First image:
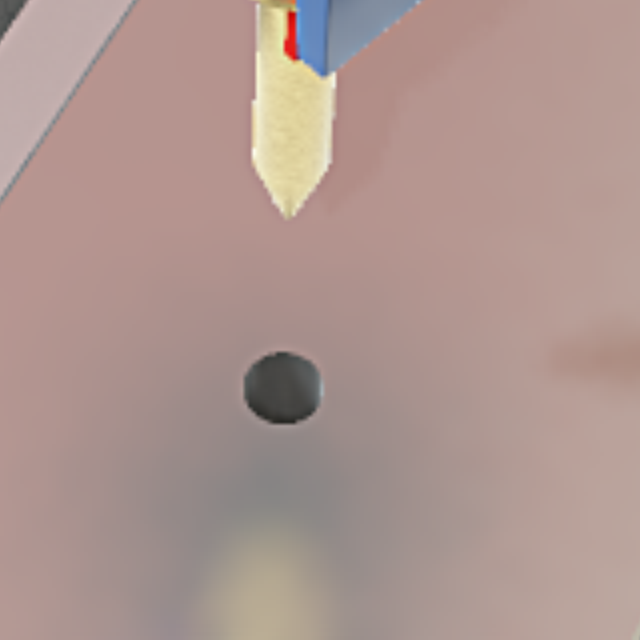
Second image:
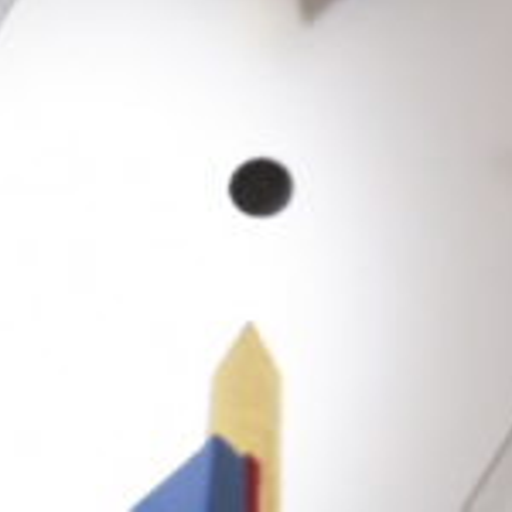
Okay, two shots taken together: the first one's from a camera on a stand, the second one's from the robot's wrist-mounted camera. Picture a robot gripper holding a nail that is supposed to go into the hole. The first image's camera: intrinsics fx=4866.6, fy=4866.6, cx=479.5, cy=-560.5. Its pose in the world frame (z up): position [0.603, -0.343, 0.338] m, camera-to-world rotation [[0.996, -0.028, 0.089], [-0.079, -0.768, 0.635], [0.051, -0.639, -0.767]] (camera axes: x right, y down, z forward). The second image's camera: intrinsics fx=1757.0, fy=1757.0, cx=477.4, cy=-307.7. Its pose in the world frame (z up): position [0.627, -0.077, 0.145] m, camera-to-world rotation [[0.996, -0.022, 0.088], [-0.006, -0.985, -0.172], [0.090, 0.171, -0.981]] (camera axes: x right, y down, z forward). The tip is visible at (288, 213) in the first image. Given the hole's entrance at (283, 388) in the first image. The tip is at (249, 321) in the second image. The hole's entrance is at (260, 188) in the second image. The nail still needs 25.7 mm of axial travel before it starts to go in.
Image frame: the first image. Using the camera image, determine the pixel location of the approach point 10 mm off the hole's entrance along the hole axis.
(285, 326)

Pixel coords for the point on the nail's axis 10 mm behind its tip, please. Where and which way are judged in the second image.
(245, 394)

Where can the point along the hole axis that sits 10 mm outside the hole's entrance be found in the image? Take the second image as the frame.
(257, 238)

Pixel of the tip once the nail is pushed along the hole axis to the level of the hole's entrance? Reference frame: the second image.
(259, 178)

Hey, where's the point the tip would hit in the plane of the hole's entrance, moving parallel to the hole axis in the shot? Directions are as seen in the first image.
(282, 378)

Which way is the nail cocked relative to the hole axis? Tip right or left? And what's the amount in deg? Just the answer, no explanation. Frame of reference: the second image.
0 degrees

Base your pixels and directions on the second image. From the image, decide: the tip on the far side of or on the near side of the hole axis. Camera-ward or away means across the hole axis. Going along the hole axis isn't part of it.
Near side

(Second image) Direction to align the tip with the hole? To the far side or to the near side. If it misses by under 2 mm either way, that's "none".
none
